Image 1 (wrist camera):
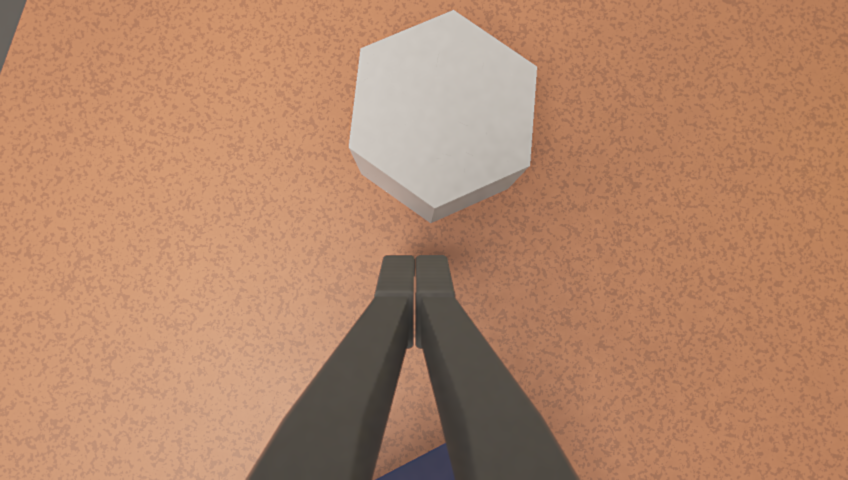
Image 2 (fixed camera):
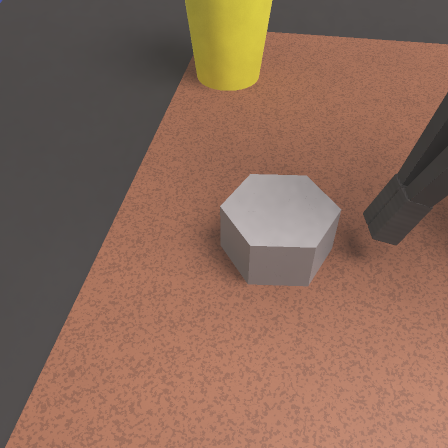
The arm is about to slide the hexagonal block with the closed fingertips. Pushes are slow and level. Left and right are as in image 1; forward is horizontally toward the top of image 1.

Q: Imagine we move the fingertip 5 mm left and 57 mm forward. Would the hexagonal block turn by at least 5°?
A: Yes.
